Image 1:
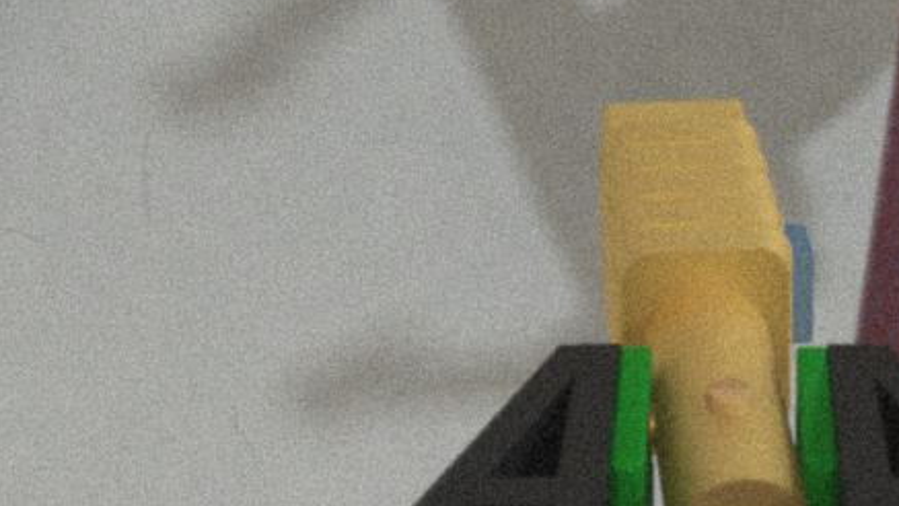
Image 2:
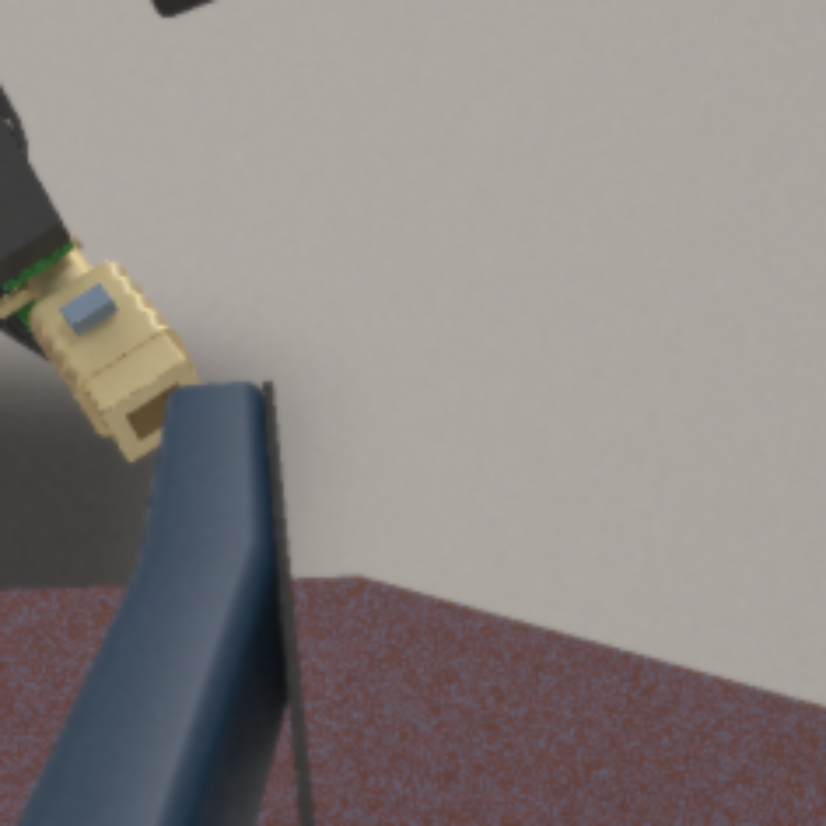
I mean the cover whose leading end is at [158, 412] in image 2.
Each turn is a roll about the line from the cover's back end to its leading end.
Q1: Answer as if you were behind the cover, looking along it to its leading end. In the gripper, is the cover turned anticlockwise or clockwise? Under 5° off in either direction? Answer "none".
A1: none
